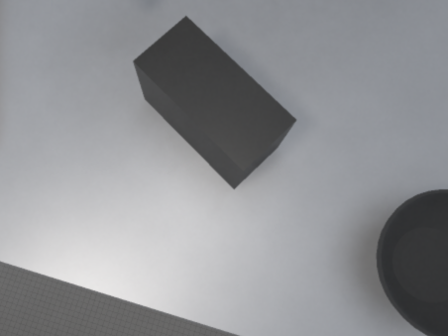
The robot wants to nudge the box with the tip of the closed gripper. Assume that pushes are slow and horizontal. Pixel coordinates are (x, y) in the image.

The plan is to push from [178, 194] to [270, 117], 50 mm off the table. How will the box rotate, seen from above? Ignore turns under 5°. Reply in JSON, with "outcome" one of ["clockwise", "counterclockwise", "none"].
{"outcome": "counterclockwise"}
